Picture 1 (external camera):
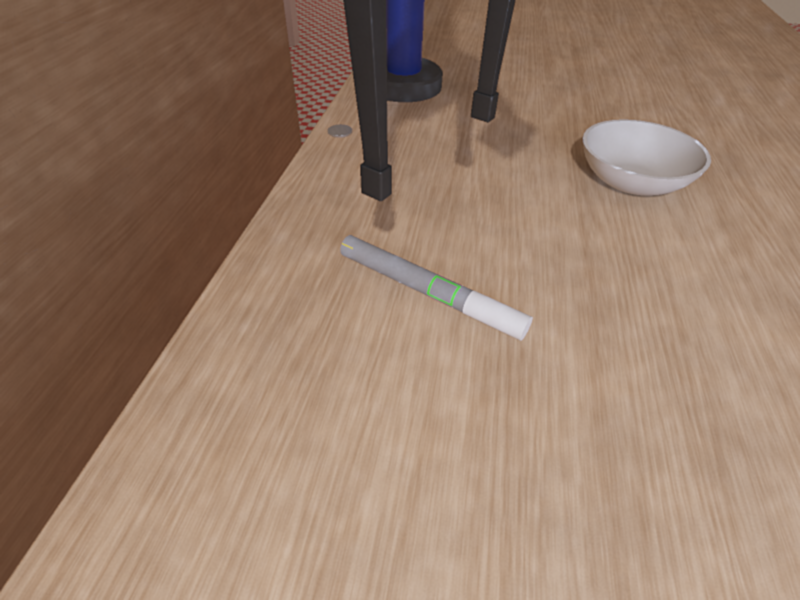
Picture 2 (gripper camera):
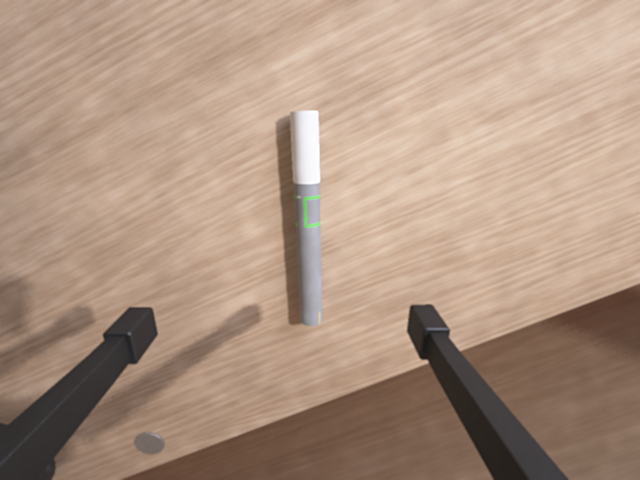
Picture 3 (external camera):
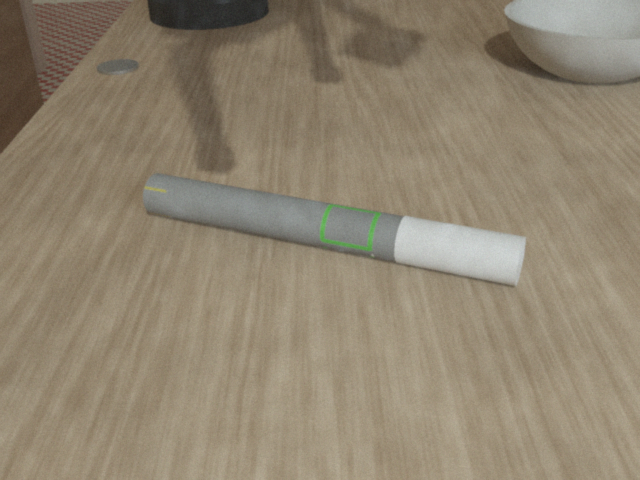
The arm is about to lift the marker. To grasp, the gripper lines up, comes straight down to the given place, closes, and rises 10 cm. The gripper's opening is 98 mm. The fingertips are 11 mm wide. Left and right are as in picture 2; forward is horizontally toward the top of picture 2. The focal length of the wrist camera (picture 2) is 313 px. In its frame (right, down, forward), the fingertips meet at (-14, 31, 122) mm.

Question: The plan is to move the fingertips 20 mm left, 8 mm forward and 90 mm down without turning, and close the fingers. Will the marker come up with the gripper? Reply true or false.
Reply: true

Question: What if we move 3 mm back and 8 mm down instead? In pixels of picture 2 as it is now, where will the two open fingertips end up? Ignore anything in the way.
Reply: (166, 316) and (401, 314)

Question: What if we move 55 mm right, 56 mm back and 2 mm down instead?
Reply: (302, 419) and (511, 415)
